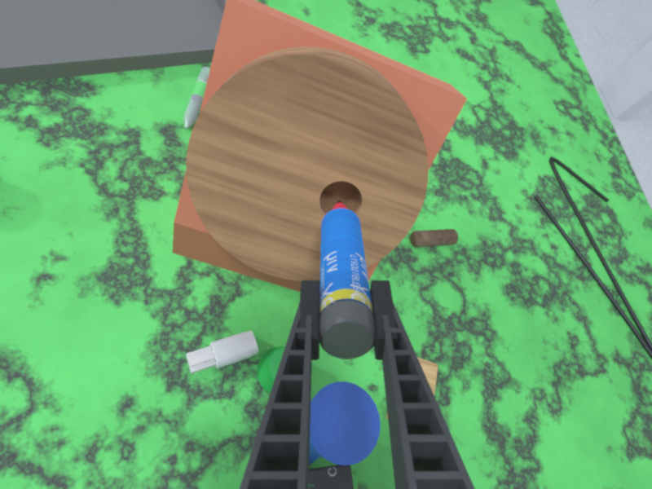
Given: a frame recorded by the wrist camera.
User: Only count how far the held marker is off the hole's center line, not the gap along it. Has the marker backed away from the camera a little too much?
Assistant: No

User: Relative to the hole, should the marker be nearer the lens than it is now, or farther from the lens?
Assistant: Farther

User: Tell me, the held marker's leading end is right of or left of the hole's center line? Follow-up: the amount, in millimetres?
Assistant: Left, 0.8 mm
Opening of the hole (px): (340, 200)
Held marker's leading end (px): (339, 202)
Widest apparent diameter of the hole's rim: 43 px
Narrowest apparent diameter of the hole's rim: 38 px
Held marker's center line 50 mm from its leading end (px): (342, 256)
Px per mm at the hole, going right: 2.0
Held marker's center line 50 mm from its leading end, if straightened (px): (342, 256)
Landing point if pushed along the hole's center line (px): (339, 195)
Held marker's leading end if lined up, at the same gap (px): (341, 207)
